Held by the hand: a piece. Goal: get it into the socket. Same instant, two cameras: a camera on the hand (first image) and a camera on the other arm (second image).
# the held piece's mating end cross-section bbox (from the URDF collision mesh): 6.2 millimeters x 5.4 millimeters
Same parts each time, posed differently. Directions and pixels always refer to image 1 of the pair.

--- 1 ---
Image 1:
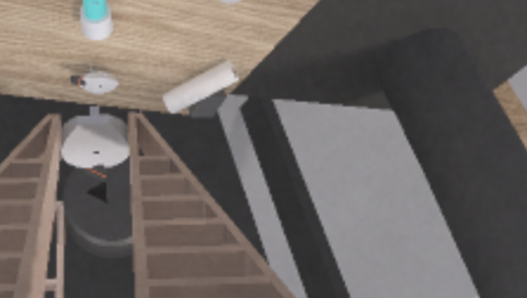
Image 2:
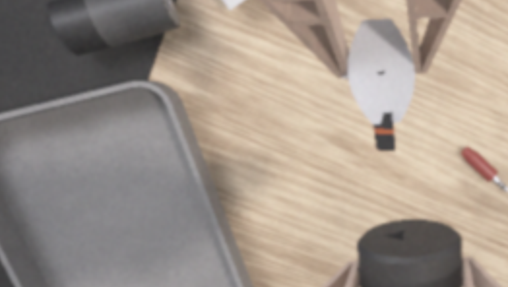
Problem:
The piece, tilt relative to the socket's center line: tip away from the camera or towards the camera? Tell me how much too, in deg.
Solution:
2° towards
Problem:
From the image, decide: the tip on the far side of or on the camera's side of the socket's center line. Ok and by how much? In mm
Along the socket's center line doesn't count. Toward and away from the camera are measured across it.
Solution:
4.0 mm to the camera's side
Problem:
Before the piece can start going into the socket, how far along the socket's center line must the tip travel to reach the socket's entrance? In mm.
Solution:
26.9 mm

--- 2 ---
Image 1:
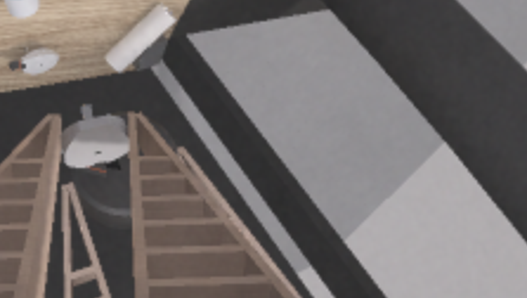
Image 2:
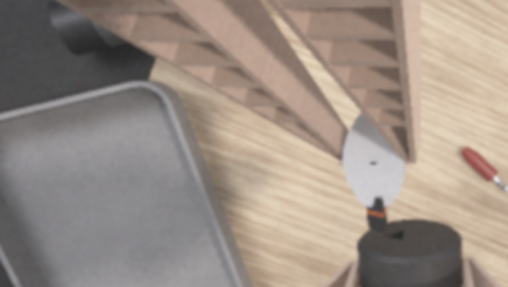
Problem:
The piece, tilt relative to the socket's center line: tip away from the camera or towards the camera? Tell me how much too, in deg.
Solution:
0°
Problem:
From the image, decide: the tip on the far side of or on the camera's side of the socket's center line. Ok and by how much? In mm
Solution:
3.5 mm to the camera's side
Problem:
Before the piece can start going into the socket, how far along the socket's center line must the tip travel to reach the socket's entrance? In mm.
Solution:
3.1 mm
